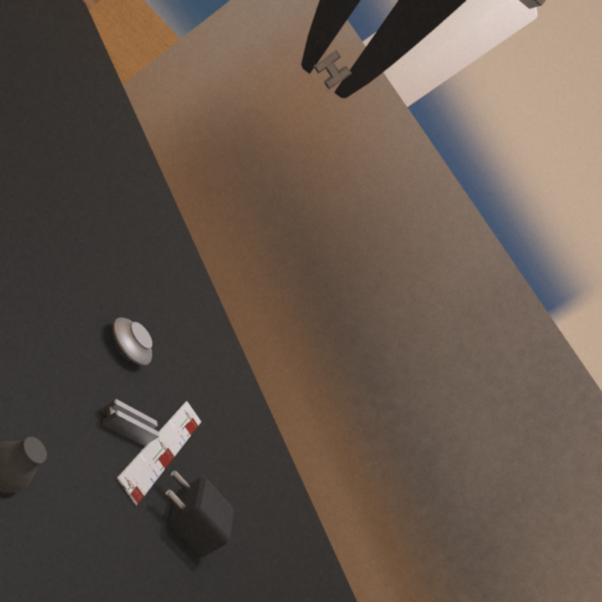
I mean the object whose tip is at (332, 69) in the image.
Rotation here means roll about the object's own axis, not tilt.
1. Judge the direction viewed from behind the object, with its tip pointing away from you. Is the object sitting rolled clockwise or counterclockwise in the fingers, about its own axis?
Counterclockwise
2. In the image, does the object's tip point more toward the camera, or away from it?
Toward
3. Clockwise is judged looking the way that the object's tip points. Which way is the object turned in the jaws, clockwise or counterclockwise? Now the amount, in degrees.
Counterclockwise, 20°
